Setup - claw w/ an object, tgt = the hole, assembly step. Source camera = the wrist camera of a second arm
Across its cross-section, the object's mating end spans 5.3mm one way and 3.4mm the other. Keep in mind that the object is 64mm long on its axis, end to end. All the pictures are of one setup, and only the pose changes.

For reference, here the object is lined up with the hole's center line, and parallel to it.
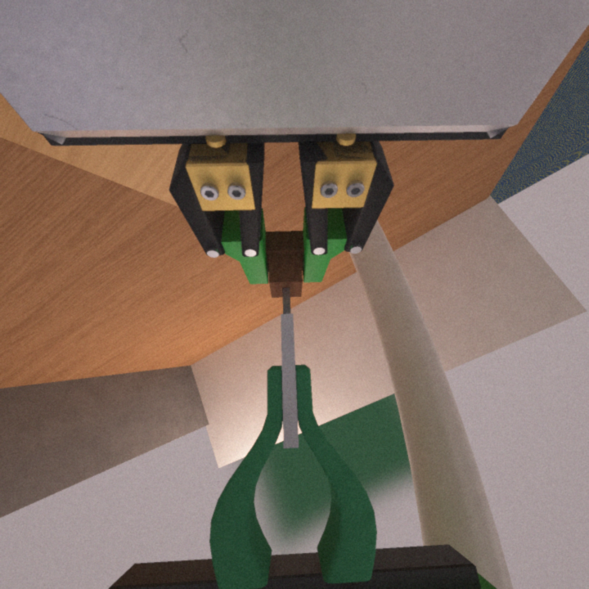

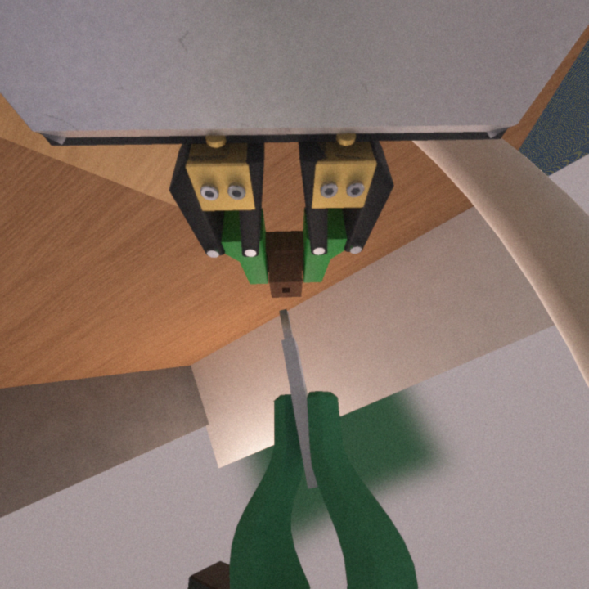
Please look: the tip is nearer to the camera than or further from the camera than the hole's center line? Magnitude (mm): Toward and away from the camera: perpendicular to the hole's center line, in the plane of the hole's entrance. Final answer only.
Nearer, 3 mm
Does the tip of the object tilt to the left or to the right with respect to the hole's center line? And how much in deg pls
Left, 9 degrees
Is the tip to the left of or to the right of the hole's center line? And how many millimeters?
Left, 1 mm
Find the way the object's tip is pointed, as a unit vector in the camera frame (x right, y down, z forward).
[-0.19, -0.89, 0.41]
